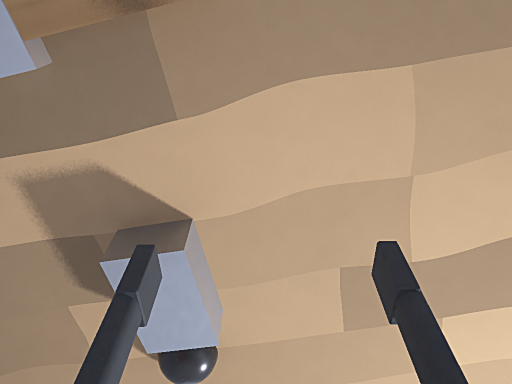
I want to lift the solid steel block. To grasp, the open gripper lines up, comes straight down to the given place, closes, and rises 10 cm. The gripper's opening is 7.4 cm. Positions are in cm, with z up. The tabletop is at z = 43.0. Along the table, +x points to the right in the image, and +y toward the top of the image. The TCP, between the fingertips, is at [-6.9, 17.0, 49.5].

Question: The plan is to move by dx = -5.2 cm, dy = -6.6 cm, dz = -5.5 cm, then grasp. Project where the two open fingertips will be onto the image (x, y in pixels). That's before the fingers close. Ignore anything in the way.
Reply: [106, 284] and [236, 283]

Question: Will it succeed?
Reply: Yes.
